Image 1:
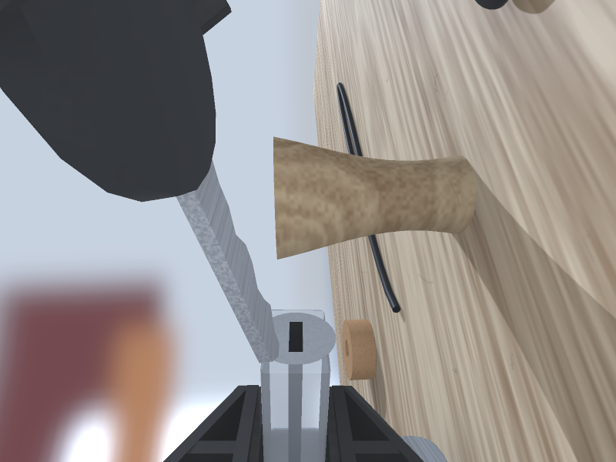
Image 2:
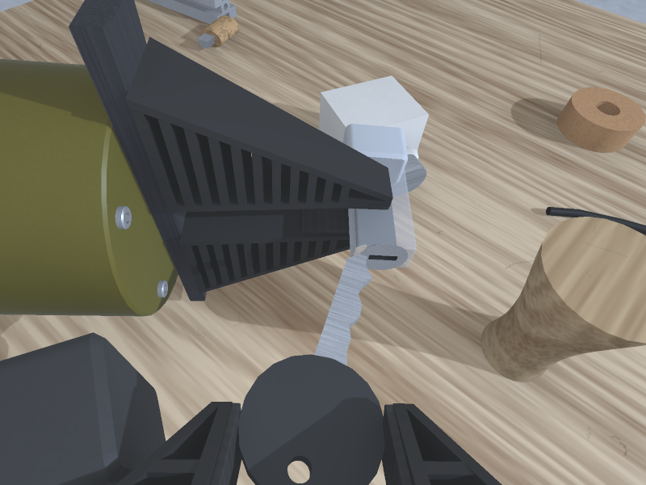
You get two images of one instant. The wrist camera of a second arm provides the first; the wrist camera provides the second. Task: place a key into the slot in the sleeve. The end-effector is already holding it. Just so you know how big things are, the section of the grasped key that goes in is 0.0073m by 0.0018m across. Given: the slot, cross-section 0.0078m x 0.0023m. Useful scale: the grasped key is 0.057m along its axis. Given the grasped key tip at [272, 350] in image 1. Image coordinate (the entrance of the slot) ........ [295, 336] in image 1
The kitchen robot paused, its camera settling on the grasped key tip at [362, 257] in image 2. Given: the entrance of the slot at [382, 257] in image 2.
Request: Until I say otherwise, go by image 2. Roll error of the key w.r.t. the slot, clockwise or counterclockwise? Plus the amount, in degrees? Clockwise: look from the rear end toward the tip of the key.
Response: 2° clockwise
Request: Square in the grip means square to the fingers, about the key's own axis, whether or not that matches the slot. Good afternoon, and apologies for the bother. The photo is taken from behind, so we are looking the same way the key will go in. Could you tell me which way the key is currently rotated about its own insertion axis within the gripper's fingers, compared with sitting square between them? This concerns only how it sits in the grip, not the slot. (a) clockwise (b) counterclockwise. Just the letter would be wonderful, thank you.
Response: a
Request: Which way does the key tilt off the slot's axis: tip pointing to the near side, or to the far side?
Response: Far side
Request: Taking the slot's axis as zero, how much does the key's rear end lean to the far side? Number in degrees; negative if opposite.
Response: -16
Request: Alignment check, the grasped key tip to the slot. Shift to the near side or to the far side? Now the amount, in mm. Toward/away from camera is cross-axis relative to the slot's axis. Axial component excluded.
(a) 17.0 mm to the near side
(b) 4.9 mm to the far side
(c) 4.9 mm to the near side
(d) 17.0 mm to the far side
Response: b
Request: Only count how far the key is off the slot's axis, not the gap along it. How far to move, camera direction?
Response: 4.9 mm away from the camera.
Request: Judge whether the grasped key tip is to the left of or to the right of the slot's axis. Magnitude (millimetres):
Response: 5.3 mm left
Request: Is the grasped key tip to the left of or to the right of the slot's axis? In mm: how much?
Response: 5.3 mm left
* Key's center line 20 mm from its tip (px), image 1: [230, 254]
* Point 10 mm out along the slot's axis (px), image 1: [296, 284]
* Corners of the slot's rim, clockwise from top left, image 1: [289, 321], [302, 322], [303, 352], [288, 352]
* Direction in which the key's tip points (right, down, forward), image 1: [0.18, 0.75, 0.64]
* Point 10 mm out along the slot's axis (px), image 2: [386, 291]
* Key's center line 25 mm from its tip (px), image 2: [338, 338]
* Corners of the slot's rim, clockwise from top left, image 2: [369, 254], [398, 256], [395, 260], [367, 259]
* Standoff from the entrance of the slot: 2.5 mm
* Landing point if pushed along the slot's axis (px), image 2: [361, 249]
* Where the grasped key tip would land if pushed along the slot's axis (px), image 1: [273, 363]
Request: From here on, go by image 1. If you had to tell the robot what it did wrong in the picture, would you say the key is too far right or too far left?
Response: I'd say it's too far left.
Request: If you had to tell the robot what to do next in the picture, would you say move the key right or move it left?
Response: I'd say move it right.
